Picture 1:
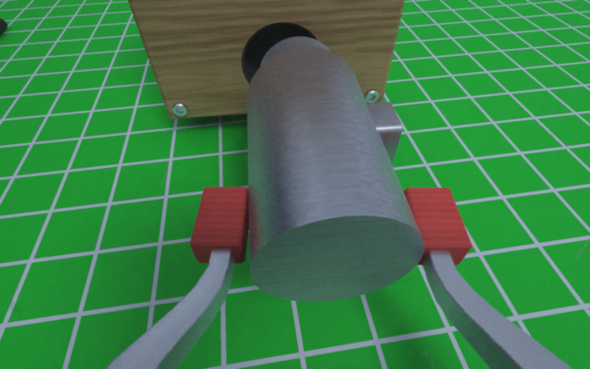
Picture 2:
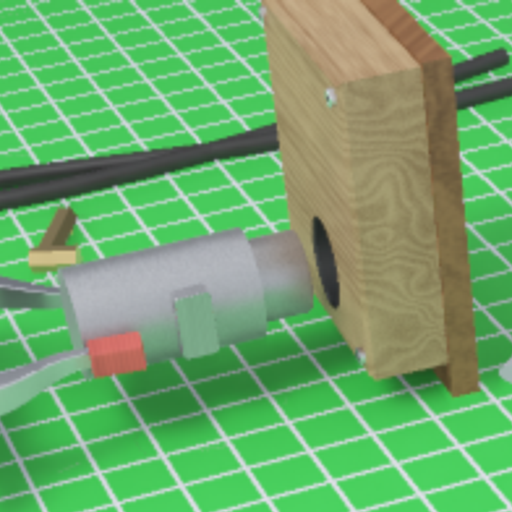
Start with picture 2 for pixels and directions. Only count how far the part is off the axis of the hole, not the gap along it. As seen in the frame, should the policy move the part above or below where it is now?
Above
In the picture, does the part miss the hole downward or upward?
It misses downward in the picture.
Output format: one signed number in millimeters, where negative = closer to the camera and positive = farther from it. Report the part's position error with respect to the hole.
-4
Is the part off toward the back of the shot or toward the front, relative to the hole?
Toward the front
